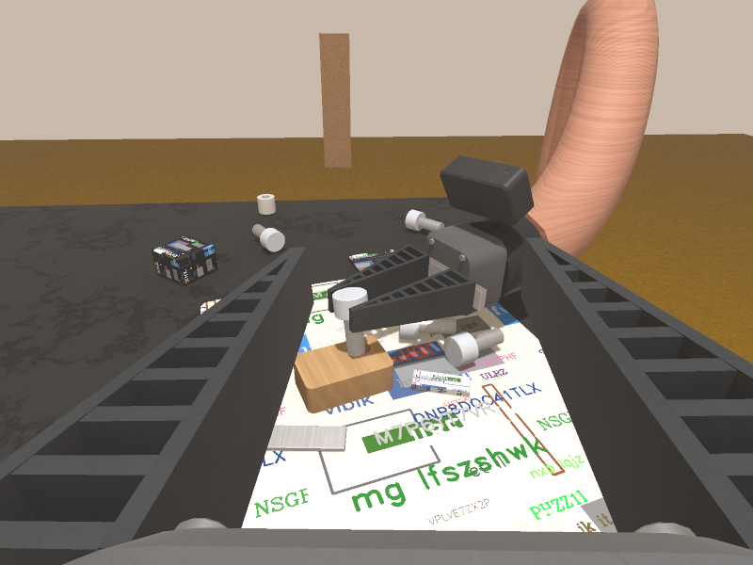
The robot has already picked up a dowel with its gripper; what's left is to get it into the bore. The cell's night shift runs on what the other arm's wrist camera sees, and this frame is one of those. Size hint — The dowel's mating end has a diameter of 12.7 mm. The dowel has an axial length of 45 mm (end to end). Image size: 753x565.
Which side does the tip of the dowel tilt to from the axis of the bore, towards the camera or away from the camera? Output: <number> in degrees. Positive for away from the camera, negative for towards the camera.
-9.6
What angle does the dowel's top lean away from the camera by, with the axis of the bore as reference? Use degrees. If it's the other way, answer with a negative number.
9.6
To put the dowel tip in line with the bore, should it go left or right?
Right
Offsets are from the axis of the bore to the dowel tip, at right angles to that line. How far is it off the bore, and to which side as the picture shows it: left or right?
3.4 mm to the left
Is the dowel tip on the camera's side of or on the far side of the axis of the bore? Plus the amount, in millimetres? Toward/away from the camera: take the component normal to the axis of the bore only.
Camera's side, 6.0 mm
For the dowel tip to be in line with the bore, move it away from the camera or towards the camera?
Away
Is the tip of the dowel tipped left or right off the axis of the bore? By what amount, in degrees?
Right, 5.7°
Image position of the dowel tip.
[356, 351]
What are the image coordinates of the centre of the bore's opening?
[361, 348]
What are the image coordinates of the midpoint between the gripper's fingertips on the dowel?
[339, 310]
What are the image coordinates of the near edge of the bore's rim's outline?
[361, 353]
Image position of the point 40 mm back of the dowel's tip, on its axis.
[350, 299]
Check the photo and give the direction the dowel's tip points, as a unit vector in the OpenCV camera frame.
[0.09, 0.93, 0.35]
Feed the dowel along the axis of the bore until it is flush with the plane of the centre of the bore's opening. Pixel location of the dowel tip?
[356, 353]
